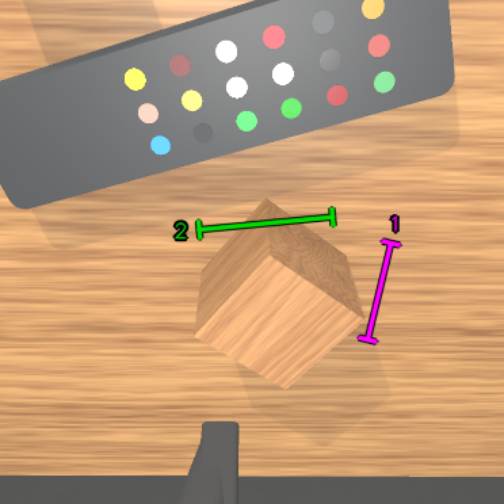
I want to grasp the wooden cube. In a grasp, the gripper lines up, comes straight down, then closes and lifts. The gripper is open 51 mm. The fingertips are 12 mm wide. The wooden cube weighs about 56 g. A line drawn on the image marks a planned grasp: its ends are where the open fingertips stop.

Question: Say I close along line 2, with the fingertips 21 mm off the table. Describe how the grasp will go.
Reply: It slips out as the fingers close.
